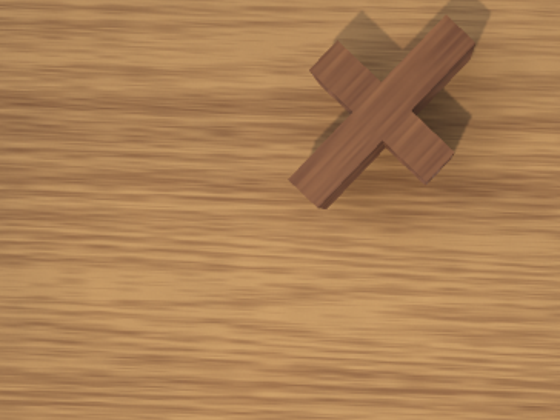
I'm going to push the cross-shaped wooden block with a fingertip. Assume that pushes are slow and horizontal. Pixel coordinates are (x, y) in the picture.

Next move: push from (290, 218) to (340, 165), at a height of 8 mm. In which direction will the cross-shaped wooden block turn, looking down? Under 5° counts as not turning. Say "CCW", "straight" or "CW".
straight
